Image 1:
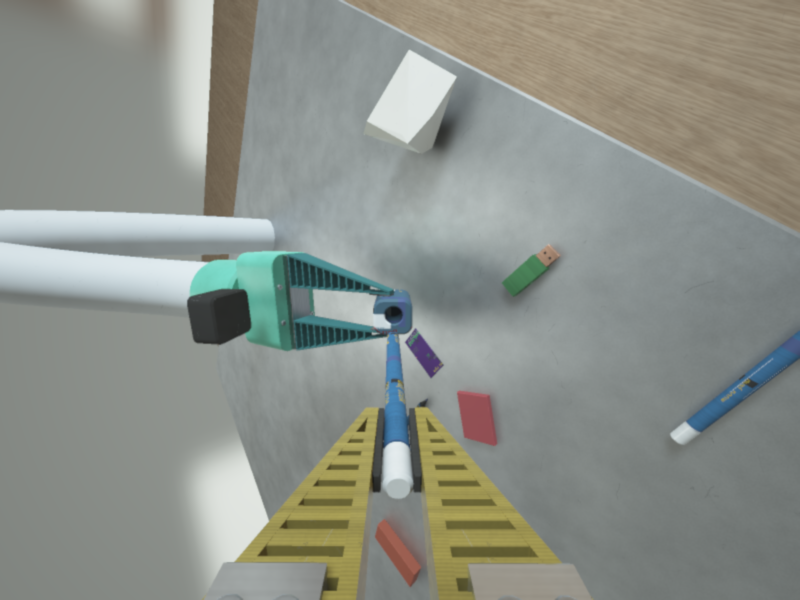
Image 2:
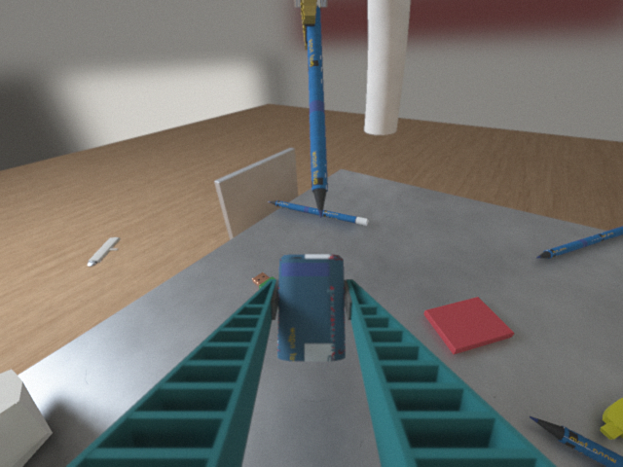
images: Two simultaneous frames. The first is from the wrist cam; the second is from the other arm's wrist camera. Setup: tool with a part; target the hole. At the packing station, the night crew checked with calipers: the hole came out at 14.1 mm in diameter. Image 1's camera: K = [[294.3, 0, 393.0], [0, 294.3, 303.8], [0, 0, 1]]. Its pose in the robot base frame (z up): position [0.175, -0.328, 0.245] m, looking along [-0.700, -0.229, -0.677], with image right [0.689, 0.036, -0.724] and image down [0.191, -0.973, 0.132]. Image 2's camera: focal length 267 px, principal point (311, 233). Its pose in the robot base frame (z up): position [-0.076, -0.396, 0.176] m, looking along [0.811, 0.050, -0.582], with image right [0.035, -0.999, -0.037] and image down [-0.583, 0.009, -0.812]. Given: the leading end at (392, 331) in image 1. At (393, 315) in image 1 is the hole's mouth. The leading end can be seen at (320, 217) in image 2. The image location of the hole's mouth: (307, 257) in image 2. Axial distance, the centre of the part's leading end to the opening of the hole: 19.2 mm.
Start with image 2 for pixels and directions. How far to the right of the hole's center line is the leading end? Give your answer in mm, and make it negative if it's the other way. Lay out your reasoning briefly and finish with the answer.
Leading end at (320, 217), hole at (307, 257)
Gap along the axis ≈ 19.2 mm
Pushed straight in, it lands at (321, 257)
Its miss has a component of 13.4 px to the right
Scale that way ≈ 2.12 px/mm
Offset = 13.4 / 2.12 = 6.3 mm
Answer: 6.3

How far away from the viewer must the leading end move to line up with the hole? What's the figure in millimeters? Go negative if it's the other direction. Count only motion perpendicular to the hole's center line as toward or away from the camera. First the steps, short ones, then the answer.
Image 2: leading end at (320, 217), hole at (307, 257)
Image 1: leading end at (392, 331), hole at (393, 315)
Let g be the gap along the axis, d the offset away from image 2's camera, and s the offset to the right in image 2
s ≈ 6.3 mm
In image 2 it looks 19.2 mm out along the axis: 1.0 g - 0.09 d = 19.2
In image 1 it looks -0.2 mm across the axis (right is positive): 1.0 d + 0.03 s = -0.2
Solving: g = 19.2 mm, d = -0.4 mm
Answer: 0.4

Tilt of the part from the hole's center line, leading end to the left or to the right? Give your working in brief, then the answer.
Leading end at (320, 217)
50 mm back along its center line: (317, 124)
If it were straight, that would be at (320, 123)
The difference has a component of 2.7 px to the left
At about 1.93 px/mm, that's 2.7 / 1.93 = 1.4 mm
Its tail end leans asin(1.4 / 50) = 2° that way, so its leading end points to the right
Answer: right
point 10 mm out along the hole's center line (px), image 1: (393, 319)
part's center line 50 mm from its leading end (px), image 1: (393, 358)
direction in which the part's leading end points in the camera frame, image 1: [-0.01, -0.20, 0.98]
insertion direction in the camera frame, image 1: [0.01, -0.23, 0.97]
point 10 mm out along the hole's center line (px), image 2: (307, 236)
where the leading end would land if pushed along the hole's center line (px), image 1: (393, 323)
